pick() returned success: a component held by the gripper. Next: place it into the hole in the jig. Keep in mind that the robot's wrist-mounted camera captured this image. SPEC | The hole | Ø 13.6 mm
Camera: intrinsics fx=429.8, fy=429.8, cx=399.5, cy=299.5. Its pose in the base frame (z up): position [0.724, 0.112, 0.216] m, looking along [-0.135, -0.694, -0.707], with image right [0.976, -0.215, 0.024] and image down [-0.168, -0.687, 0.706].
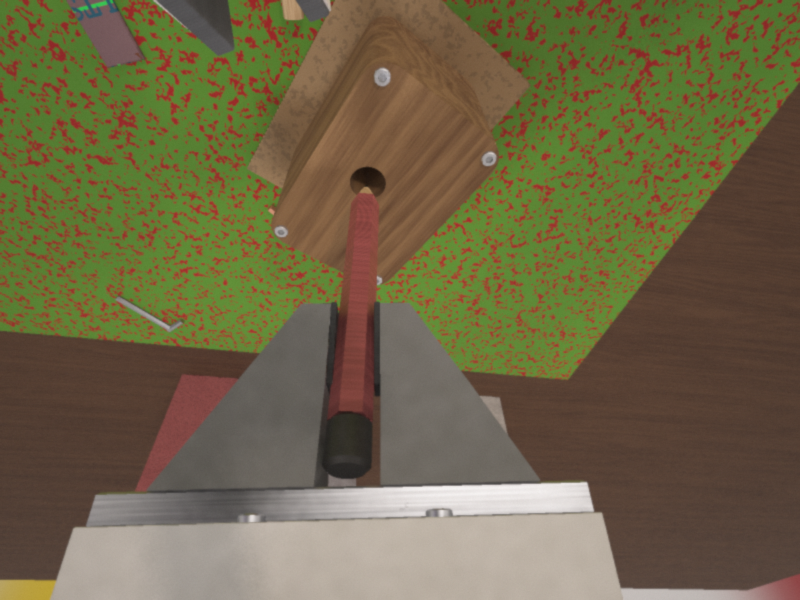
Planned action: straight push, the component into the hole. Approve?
Yes. It's lined up and straight, so guide it straight in.
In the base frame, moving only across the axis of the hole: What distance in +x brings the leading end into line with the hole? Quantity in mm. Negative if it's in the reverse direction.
+0.8
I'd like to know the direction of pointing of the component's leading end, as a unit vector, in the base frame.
[0.01, 0.00, -1.00]
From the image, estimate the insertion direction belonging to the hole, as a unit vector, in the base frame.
[0.00, 0.00, -1.00]
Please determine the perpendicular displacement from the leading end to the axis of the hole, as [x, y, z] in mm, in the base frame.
[0.8, 0.9, 0.0]
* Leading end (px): (366, 186)
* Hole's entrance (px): (367, 183)
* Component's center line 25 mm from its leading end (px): (363, 224)
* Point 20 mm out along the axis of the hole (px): (366, 213)
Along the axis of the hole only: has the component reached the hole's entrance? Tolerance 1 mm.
Yes
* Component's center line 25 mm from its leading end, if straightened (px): (364, 224)
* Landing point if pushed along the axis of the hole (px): (366, 185)
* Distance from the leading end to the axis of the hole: 1.2 mm
